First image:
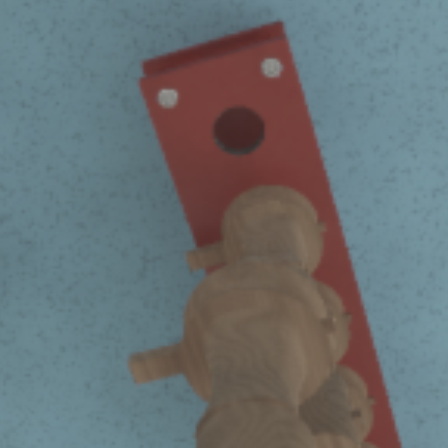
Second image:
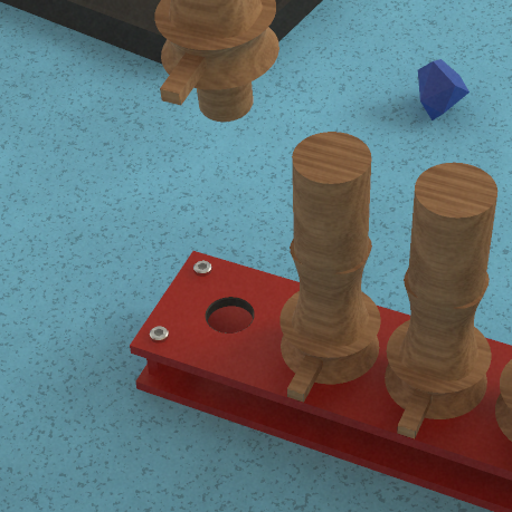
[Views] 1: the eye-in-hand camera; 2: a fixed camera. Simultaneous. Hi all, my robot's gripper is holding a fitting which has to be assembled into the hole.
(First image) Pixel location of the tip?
[255, 283]
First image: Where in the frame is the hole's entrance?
[238, 131]
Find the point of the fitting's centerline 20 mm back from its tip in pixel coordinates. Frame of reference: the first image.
[255, 342]
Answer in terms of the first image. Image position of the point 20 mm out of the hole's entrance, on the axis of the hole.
[242, 162]
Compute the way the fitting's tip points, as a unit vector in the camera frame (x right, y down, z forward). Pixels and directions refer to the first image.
[0.00, -0.50, 0.87]
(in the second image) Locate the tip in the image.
[226, 104]
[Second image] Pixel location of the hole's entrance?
[229, 314]
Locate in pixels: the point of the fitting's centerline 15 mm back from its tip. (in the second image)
[219, 47]
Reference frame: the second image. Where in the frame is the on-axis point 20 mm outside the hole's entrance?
[225, 258]
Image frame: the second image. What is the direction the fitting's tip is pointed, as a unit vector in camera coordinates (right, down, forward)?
[0.10, 0.63, 0.77]
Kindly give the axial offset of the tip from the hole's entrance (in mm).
68.3
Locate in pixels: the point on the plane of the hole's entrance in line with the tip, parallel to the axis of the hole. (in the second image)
[240, 321]
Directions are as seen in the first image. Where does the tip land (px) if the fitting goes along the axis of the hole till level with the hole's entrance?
[239, 145]
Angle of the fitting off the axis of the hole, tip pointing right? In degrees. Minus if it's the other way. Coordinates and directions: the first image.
3
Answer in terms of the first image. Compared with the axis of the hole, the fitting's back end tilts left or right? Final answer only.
Left
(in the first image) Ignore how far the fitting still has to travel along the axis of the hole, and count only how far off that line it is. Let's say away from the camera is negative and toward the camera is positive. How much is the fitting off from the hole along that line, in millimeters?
-3.6 mm
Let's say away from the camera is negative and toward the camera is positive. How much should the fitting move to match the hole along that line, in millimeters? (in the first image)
+3.6 mm
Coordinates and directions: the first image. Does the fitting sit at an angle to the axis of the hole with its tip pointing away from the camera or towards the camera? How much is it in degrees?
0 degrees
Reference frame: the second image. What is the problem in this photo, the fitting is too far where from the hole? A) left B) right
B
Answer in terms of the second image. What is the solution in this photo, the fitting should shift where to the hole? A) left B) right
A
